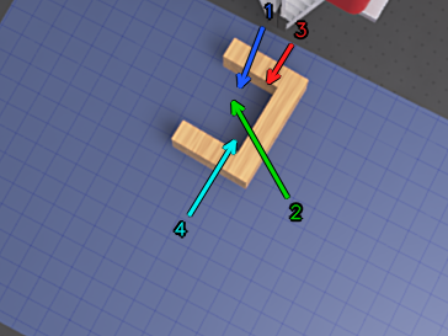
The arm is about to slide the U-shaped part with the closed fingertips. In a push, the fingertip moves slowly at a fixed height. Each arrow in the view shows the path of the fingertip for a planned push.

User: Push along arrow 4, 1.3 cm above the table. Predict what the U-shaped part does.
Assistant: It slides along with almost no turn.
